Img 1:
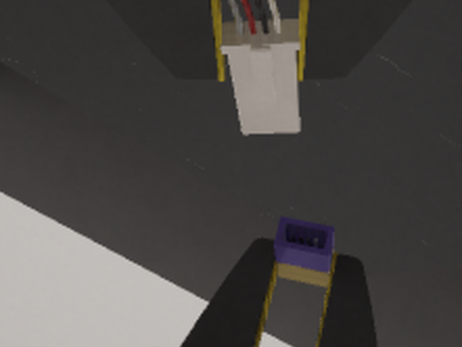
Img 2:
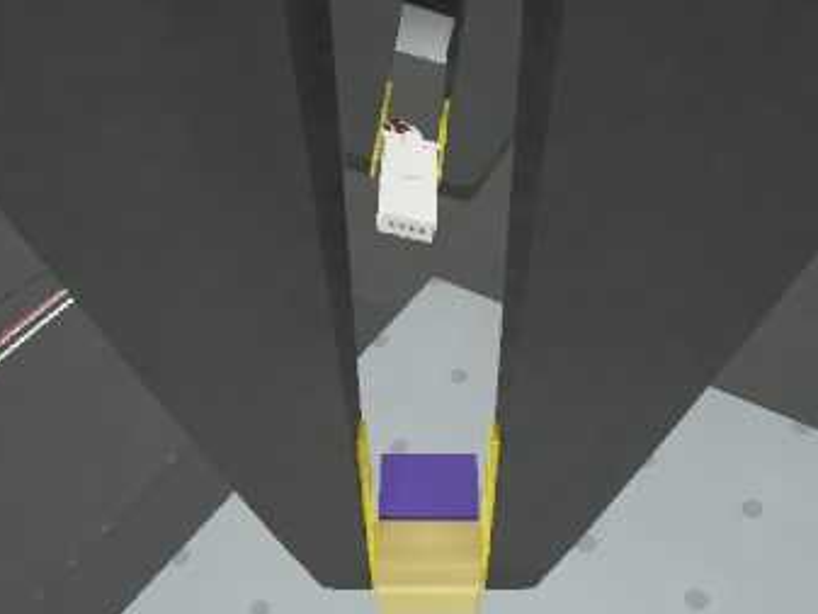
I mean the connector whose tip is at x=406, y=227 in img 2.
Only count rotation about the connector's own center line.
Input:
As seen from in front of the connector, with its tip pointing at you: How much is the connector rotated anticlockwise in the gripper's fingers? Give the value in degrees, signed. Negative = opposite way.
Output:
0
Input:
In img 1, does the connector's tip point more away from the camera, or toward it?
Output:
Away
